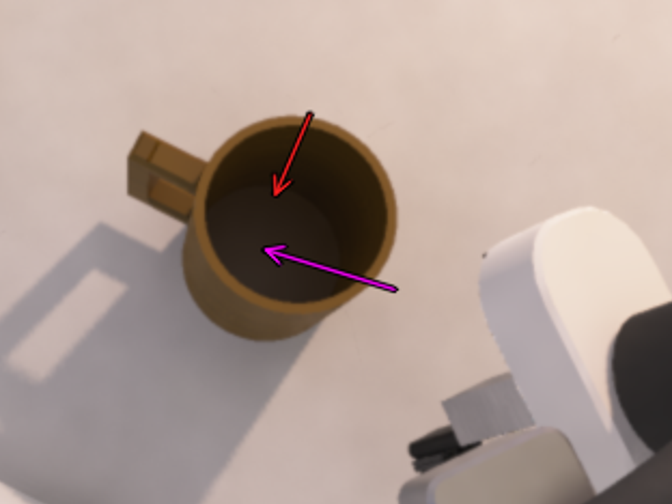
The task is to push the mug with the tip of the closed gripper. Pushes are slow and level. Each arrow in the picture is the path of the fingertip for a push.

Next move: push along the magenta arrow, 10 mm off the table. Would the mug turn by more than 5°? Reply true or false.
false
